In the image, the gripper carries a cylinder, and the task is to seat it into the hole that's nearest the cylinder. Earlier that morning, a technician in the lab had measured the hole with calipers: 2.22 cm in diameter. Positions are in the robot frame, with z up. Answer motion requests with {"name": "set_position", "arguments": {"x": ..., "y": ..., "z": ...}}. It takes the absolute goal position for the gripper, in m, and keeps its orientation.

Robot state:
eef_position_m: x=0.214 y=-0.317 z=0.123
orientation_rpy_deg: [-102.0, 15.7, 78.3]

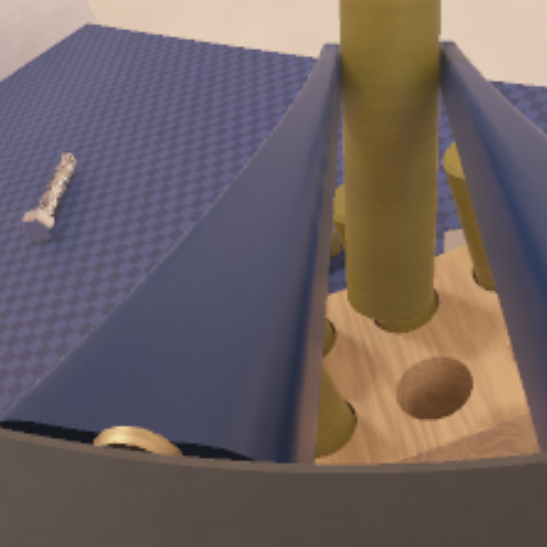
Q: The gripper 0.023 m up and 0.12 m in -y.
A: {"name": "set_position", "arguments": {"x": 0.214, "y": -0.437, "z": 0.146}}
